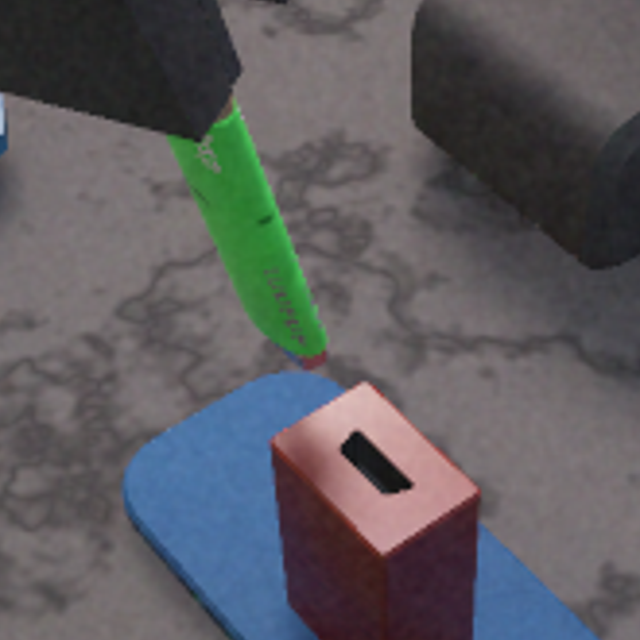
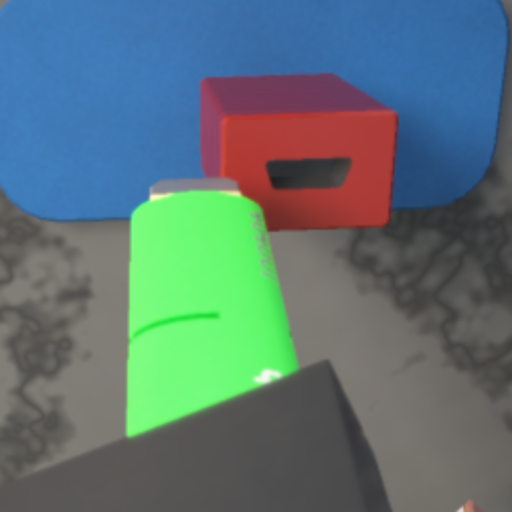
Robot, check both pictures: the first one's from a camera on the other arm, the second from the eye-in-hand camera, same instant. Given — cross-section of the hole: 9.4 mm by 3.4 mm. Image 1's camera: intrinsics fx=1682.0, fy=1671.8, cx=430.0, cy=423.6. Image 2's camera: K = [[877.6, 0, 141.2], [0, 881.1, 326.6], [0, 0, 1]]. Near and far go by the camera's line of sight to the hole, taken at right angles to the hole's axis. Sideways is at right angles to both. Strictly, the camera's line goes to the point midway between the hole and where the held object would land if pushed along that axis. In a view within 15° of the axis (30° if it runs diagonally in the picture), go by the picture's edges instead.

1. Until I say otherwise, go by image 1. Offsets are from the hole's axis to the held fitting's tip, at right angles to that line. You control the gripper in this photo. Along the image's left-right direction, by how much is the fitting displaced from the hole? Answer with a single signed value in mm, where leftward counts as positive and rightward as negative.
+7 mm
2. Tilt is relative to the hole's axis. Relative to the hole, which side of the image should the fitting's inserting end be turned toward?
Left
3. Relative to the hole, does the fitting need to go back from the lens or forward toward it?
Forward toward the lens, 11 mm.
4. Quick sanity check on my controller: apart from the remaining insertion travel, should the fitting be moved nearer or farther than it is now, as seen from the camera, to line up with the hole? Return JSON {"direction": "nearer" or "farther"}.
{"direction": "nearer"}
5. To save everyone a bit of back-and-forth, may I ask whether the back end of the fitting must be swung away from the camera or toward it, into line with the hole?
Away
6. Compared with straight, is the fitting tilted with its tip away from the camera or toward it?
It's tilted with its tip away from the camera.
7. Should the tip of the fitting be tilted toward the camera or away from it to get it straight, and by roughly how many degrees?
Toward the camera, 5.9°
